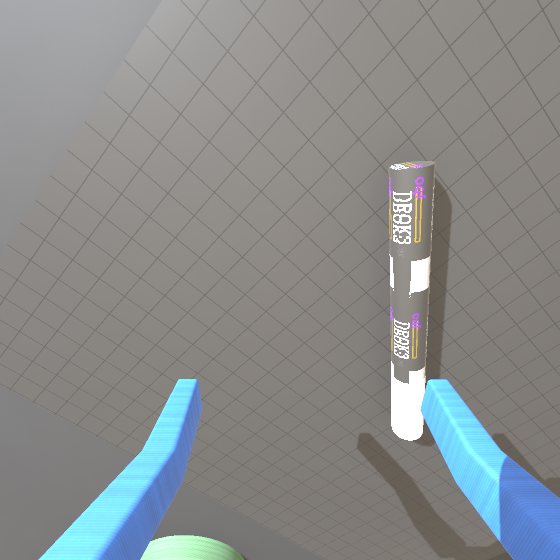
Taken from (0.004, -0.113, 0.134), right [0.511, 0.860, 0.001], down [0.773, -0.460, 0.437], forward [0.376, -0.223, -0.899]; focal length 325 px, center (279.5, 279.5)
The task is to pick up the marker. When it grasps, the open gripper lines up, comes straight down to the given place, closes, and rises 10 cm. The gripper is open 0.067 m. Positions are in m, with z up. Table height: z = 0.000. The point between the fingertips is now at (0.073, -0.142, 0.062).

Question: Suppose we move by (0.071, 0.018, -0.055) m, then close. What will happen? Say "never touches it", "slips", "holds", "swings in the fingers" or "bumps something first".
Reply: holds

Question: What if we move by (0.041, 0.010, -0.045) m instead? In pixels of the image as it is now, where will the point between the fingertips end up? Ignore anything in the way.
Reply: (363, 369)

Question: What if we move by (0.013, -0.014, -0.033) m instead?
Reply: (291, 368)

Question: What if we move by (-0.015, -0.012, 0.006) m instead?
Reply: (247, 393)
